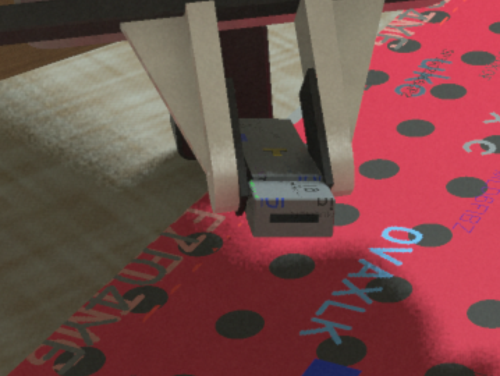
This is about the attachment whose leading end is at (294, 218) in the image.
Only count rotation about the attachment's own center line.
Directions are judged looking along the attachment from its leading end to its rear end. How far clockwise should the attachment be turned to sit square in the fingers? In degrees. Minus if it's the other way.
-8
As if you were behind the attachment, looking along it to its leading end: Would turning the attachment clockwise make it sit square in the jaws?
yes
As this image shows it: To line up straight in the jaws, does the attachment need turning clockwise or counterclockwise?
counterclockwise
